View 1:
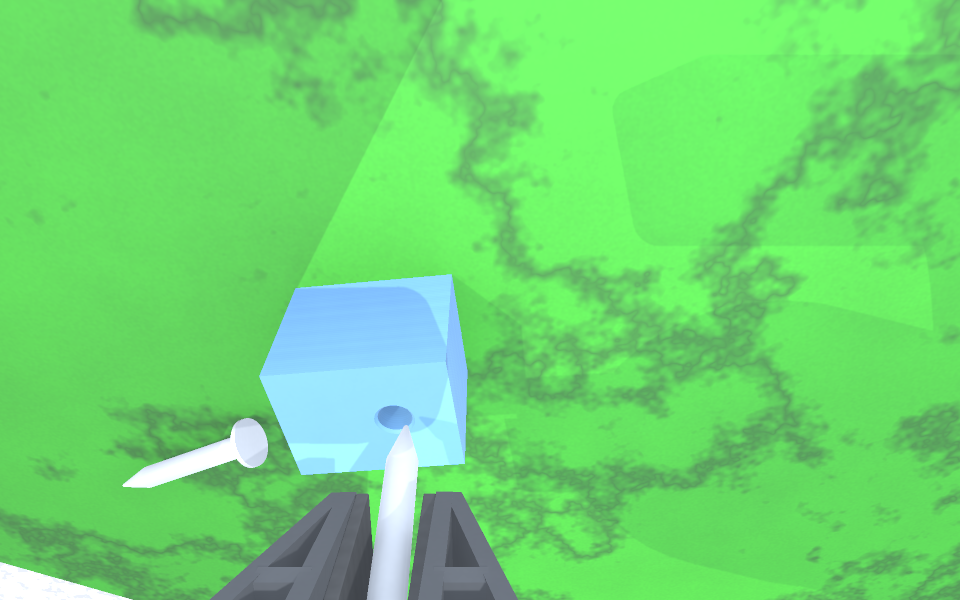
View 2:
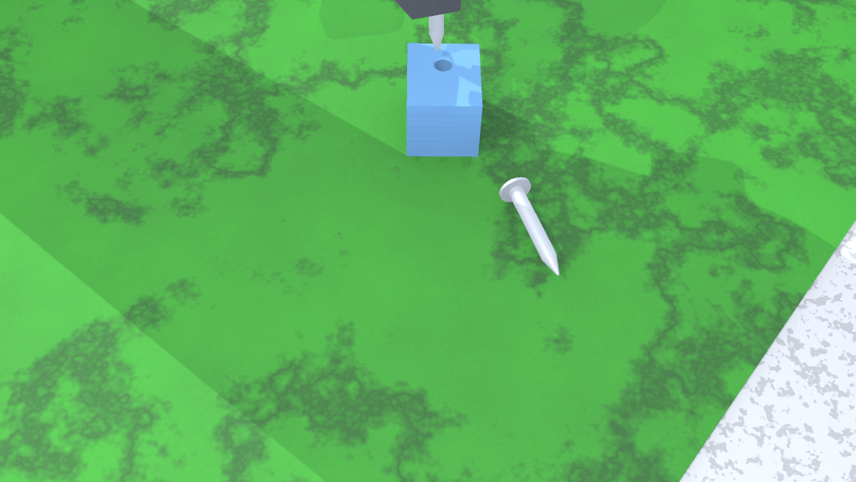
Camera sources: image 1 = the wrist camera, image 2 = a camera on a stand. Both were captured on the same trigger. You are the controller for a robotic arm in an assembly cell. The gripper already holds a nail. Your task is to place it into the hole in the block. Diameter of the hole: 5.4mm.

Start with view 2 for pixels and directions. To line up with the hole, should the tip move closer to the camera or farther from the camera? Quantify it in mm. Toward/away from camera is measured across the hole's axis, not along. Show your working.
View 2: tip at [437, 50], hole at [443, 64]
View 1: tip at [406, 426], hole at [394, 419]
Let g be the gap along the axis, d the offset away from view 2's camera, and s the offset to the right in view 2
s ≈ -2.0 mm
In view 2 it looks 4.1 mm out along the axis: 0.74 g + 0.68 d = 4.1
In view 1 it looks 1.8 mm across the axis (right is positive): 0.97 d + 0.25 s = 1.8
Solving: g = 3.4 mm, d = 2.4 mm
Answer: Closer, 2.4 mm

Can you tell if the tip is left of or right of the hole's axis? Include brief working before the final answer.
Tip at [437, 50], hole at [443, 64]
Gap along the axis ≈ 3.4 mm
Pushed straight in, it lands at [436, 58]
Its miss has a component of 6.5 px left
Scale that way ≈ 3.21 px/mm
Offset = 6.5 / 3.21 = 2.0 mm
Answer: Left

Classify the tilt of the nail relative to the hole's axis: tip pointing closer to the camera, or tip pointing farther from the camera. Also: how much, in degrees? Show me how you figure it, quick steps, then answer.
Tip at [437, 50]
10 mm back along its center line: [436, 24]
If it were straight, that would be at [438, 25]
The difference has a component of 0.5 px farther from the camera
At about 2.21 px/mm, that's 0.5 / 2.21 = 0.2 mm
Its rear end leans asin(0.2 / 10) = 1° that way, so its tip points closer to the camera
Answer: Closer, 1 deg
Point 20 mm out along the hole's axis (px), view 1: [377, 534]
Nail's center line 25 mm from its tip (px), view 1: [389, 581]
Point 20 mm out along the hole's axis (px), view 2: [445, 13]
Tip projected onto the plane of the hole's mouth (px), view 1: [408, 410]
